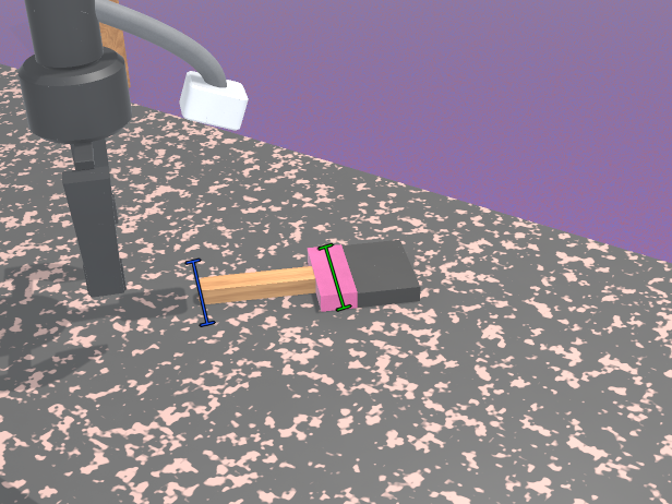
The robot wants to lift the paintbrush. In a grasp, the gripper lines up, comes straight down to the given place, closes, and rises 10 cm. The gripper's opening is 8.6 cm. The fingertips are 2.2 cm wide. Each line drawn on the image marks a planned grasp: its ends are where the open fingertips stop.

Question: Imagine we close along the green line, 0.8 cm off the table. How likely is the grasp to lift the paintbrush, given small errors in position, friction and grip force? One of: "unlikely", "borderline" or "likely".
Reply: likely
